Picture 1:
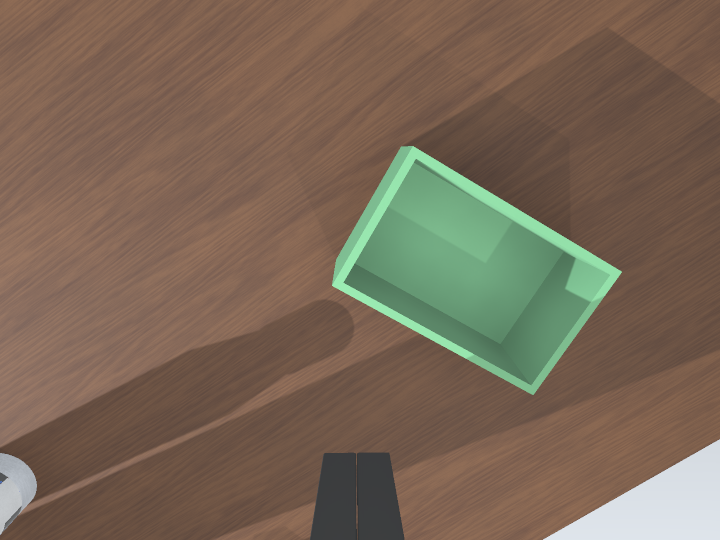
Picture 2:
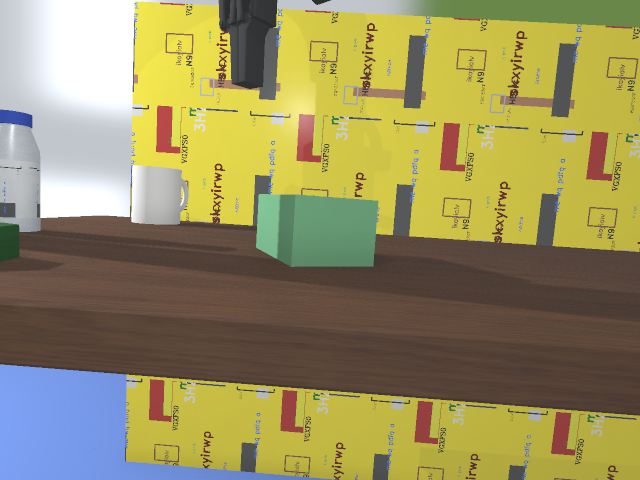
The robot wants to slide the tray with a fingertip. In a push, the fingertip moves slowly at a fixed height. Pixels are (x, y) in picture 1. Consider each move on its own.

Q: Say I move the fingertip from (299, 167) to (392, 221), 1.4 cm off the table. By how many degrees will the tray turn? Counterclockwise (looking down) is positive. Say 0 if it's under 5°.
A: 0

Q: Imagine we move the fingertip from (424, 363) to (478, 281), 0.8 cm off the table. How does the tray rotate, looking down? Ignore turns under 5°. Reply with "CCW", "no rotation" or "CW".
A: CCW

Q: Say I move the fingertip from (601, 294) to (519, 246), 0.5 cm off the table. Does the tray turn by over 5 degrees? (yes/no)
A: yes

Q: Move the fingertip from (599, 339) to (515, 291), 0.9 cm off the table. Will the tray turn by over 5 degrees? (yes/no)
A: no

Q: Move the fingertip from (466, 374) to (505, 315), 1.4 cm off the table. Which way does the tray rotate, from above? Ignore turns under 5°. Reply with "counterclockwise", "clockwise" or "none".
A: counterclockwise
